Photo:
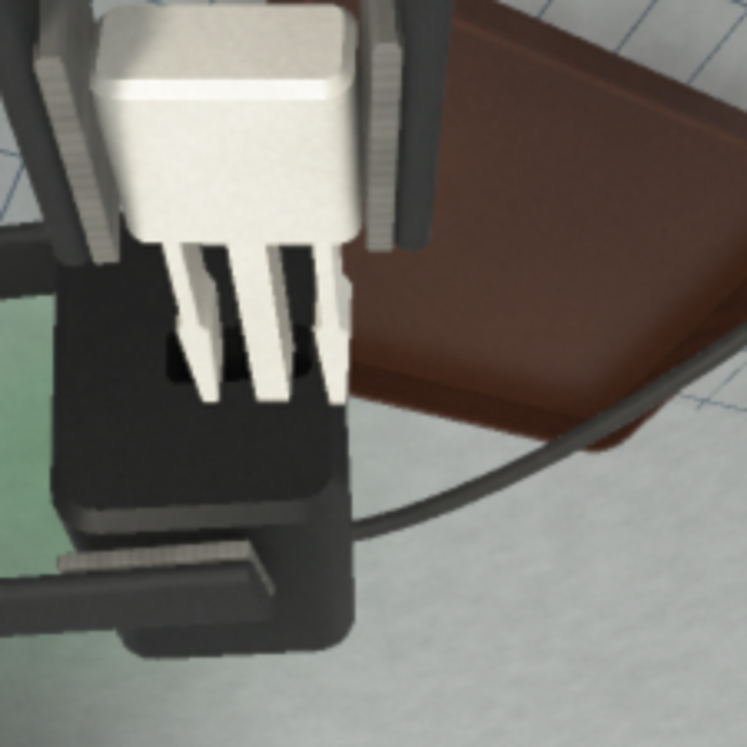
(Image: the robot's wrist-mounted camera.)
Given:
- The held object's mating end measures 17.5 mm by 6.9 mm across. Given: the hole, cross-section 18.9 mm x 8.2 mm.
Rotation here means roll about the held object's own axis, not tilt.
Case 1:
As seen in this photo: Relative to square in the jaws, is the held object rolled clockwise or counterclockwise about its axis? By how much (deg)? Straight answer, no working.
6° clockwise
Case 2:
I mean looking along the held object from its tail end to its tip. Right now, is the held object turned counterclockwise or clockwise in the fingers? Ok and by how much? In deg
6° clockwise
